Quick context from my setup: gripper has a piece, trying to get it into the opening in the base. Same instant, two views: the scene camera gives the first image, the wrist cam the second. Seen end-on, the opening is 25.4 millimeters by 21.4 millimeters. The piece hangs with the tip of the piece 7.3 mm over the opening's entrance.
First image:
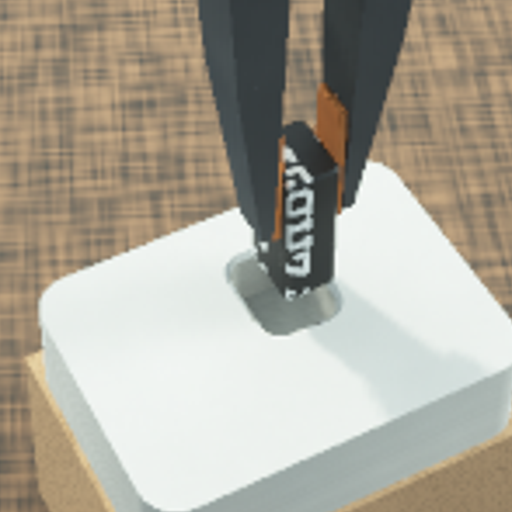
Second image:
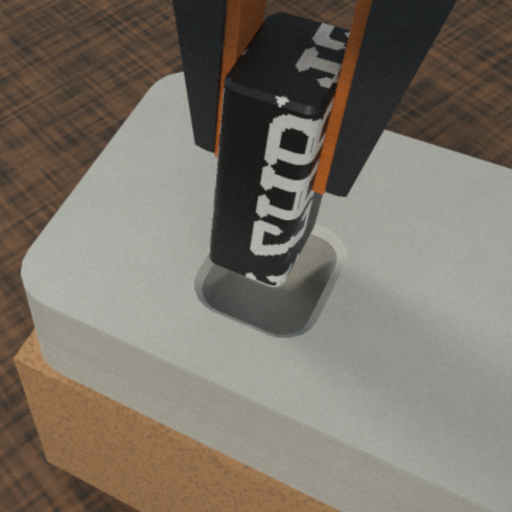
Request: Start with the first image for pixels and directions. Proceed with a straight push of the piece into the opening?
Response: Yes. It's lined up and straight, so slide it straight in.
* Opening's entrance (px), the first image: [283, 286]
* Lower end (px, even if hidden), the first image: [292, 265]
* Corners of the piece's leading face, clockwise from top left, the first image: [253, 250], [298, 231], [332, 280], [287, 299]
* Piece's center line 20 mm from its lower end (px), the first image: [294, 214]
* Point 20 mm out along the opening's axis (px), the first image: [284, 237]
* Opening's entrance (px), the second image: [270, 268]
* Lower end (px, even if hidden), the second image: [262, 241]
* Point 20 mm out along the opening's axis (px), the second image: [283, 202]
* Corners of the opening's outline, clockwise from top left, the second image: [246, 205], [346, 241], [297, 339], [192, 295]
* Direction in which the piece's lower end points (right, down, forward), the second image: [0.08, 0.56, 0.83]
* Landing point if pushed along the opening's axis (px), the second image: [258, 263]
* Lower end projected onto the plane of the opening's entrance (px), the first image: [292, 282]

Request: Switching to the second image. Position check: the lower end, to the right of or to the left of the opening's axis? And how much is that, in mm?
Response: 2.5 mm left

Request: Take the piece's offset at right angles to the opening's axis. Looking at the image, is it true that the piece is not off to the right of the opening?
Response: Yes
